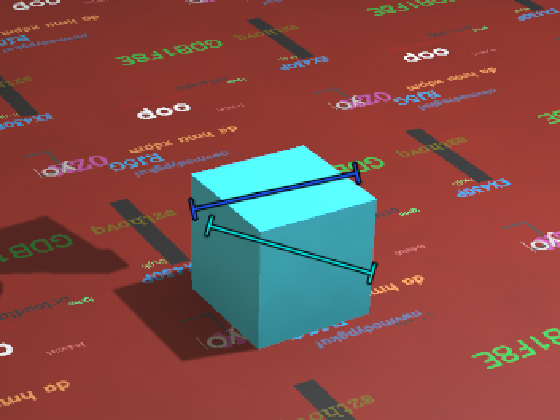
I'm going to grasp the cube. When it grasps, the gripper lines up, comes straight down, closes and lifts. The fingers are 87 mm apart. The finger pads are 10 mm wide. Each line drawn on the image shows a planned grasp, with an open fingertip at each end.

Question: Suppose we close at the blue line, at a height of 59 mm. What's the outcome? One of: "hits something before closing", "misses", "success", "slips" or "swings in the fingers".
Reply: success
